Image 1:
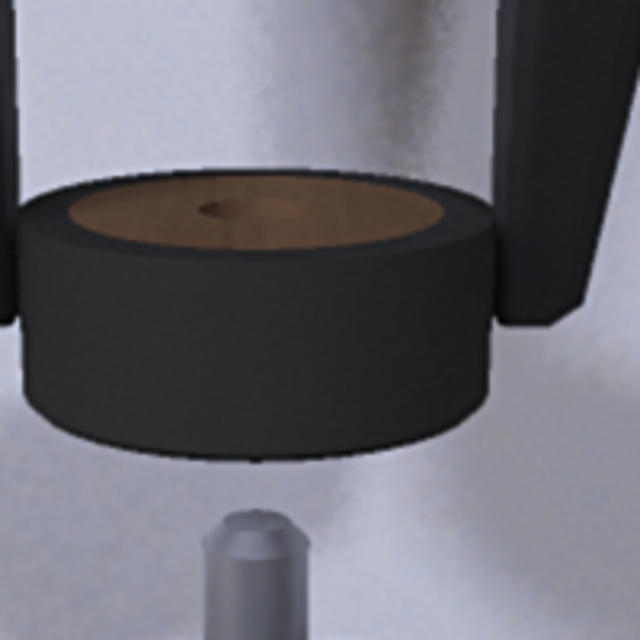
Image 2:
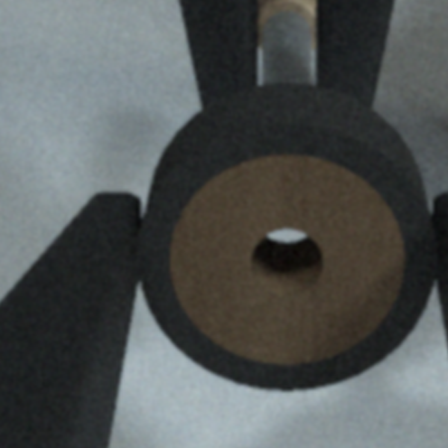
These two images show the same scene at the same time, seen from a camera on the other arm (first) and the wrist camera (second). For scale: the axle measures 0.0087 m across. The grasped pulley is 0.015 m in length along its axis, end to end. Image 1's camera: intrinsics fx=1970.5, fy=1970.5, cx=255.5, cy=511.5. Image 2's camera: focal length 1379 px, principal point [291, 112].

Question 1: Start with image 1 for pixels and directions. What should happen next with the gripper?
It's lined up and straight, so guide it straight on.
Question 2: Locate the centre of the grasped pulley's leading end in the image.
[256, 393]
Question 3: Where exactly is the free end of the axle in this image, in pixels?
[255, 520]
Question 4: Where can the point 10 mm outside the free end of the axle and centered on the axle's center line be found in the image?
[255, 402]
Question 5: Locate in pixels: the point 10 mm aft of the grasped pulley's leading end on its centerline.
[256, 269]
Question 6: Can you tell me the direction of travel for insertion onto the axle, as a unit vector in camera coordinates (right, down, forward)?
[0.00, 0.94, 0.34]
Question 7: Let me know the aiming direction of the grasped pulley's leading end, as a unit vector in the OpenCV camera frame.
[0.00, 0.94, 0.34]
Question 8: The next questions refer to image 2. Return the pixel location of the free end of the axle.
[287, 178]
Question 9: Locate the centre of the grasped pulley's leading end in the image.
[287, 211]
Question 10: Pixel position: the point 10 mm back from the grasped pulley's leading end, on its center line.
[287, 245]
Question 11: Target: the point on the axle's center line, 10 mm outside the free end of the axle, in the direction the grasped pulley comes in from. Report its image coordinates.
[287, 208]
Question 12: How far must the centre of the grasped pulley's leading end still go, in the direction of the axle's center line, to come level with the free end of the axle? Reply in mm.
10.7 mm
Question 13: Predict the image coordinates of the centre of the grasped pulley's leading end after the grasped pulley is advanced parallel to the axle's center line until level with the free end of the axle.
[287, 178]
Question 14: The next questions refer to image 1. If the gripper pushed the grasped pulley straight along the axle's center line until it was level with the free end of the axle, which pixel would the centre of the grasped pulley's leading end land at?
[256, 520]
